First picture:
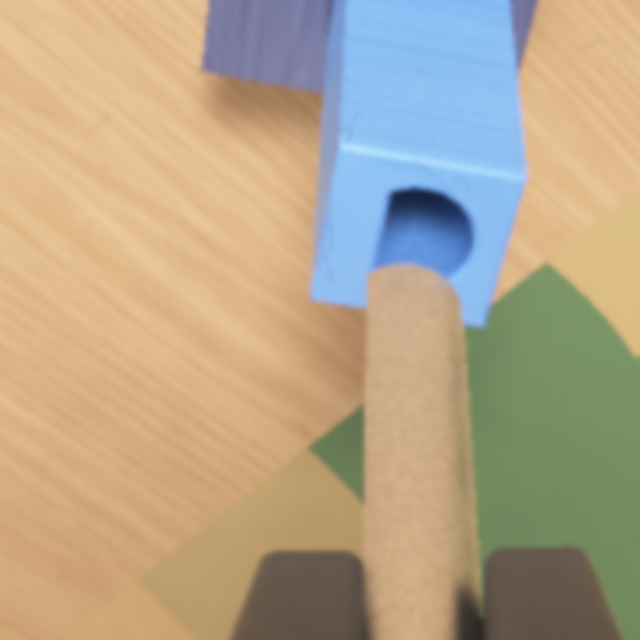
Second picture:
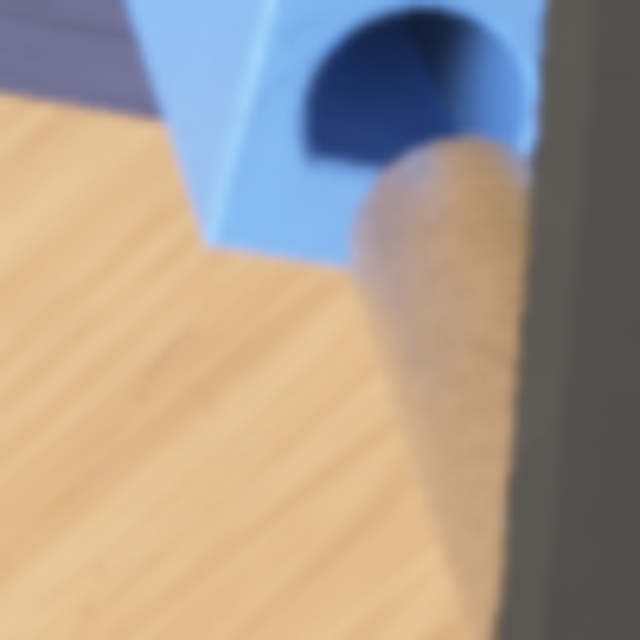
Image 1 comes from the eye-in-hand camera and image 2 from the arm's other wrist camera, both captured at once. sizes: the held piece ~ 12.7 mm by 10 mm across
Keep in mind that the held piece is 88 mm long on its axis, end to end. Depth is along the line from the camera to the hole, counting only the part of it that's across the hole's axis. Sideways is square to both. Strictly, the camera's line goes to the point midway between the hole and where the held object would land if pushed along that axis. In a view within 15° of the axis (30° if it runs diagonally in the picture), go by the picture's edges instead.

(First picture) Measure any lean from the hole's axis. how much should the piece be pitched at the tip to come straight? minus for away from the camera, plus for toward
+2°

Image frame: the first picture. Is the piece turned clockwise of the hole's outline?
No.

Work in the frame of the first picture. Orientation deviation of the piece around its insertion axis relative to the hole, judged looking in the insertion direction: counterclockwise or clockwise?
counterclockwise

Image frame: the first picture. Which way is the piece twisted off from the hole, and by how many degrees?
Counterclockwise, 12°

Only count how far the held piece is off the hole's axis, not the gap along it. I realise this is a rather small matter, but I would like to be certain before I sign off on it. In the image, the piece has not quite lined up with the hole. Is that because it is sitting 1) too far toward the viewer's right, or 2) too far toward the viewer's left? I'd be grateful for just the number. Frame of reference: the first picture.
2
